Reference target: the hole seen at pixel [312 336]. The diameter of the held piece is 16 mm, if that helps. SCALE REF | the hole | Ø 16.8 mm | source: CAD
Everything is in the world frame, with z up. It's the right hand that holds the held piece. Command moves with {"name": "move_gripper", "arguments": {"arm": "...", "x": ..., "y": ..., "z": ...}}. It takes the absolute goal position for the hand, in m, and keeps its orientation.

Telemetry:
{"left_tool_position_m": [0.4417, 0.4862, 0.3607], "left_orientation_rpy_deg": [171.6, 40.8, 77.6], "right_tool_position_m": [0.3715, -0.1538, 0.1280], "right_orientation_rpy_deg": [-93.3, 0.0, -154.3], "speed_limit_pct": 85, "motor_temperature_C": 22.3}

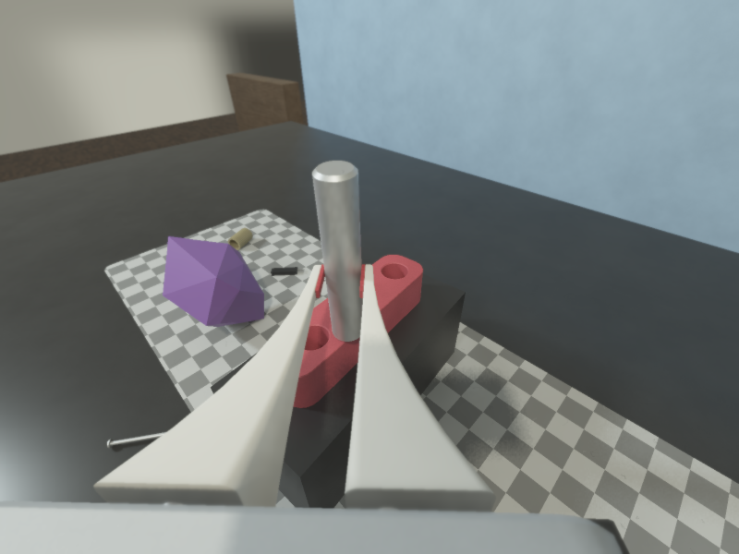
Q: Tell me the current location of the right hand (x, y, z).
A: [0.3715, -0.1538, 0.1280]
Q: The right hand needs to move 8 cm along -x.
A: {"name": "move_gripper", "arguments": {"arm": "right", "x": 0.2915, "y": -0.1538, "z": 0.1280}}
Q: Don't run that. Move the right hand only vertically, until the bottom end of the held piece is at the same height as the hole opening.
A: {"name": "move_gripper", "arguments": {"arm": "right", "x": 0.3715, "y": -0.1538, "z": 0.1254}}
